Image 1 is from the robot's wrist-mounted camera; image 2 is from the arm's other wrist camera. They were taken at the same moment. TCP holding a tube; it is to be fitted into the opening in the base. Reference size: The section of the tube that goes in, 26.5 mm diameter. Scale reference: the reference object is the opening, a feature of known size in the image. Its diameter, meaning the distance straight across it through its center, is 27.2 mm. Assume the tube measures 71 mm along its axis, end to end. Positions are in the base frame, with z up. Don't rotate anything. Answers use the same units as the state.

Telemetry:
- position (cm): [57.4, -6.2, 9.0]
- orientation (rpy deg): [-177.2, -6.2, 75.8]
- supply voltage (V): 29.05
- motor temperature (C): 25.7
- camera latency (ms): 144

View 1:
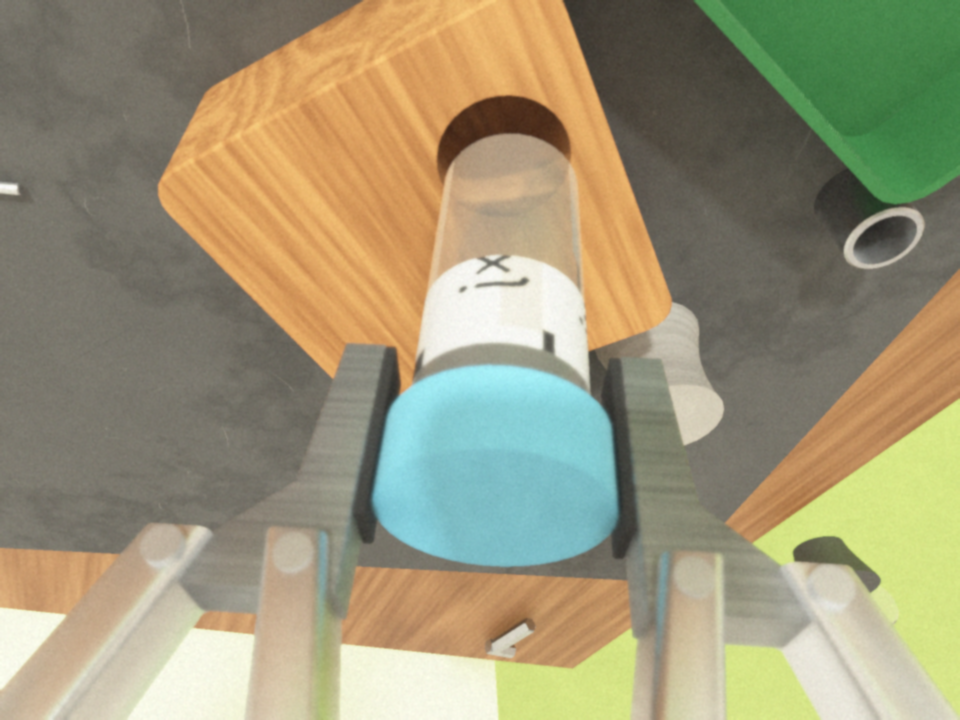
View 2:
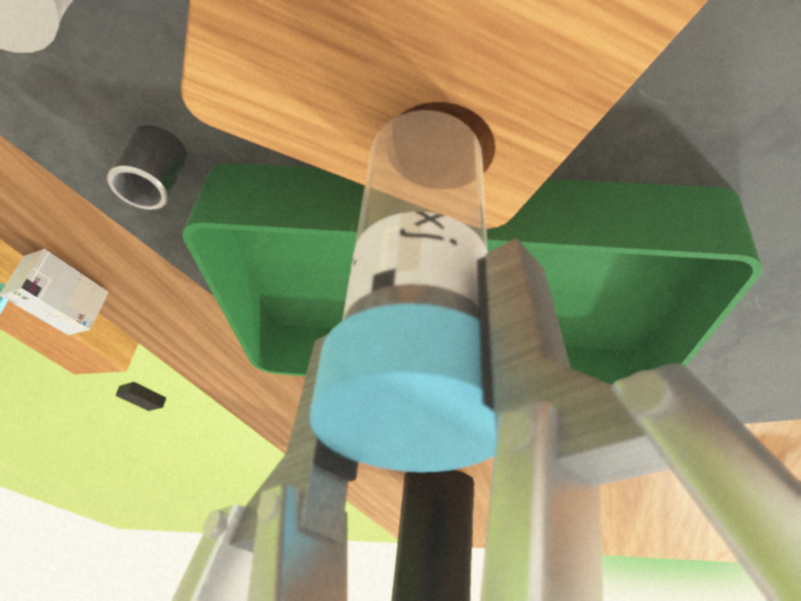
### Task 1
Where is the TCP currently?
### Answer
[57.4, -6.2, 9.0]
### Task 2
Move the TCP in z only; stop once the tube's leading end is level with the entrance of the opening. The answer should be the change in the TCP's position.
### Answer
[0.0, 0.0, -0.6]
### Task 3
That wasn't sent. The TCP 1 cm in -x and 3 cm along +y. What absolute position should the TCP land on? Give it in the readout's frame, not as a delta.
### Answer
[56.4, -3.2, 9.0]
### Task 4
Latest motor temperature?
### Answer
25.7 C
